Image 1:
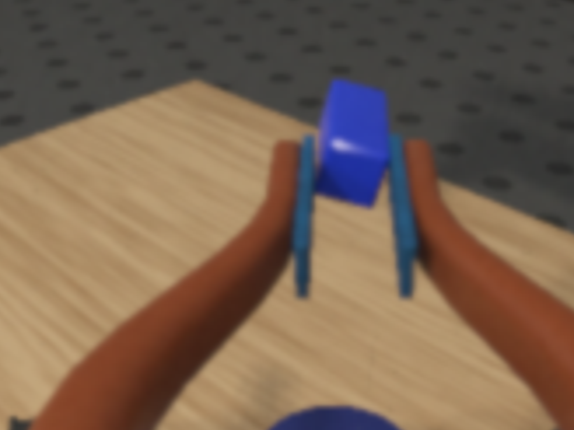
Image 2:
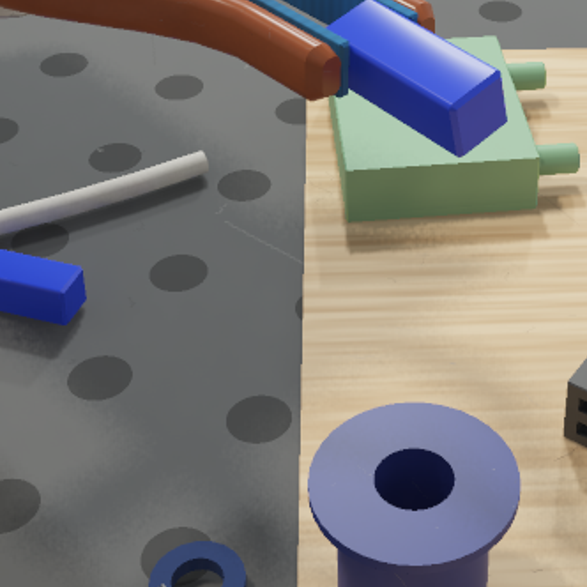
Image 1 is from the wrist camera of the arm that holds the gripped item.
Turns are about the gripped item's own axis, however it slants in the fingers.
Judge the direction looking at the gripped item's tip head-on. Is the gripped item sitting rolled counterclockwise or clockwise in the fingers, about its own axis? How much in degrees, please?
15° counterclockwise
